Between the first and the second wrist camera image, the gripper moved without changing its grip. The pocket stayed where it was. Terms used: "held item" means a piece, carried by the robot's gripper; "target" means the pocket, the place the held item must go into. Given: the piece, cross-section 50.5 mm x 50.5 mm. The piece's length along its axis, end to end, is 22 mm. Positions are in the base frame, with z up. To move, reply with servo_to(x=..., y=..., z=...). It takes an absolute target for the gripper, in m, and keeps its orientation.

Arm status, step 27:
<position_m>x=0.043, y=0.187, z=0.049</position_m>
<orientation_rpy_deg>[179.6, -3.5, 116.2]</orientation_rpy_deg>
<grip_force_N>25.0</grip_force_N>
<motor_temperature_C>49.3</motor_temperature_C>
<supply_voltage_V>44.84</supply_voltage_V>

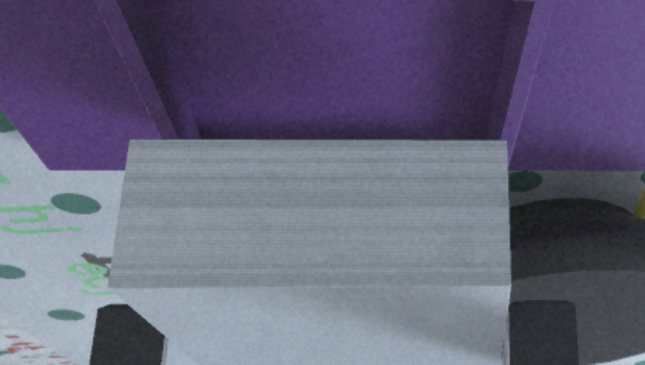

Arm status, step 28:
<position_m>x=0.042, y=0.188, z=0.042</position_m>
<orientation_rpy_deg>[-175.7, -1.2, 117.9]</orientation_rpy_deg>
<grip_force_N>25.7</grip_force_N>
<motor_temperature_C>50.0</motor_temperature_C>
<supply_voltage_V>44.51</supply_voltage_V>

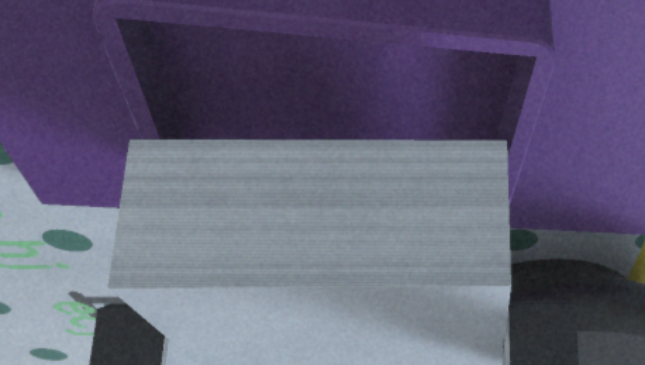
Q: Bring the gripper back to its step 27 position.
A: servo_to(x=0.043, y=0.187, z=0.049)
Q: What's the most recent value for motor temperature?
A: 50.0 C
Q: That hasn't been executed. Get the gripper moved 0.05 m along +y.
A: servo_to(x=0.042, y=0.238, z=0.042)
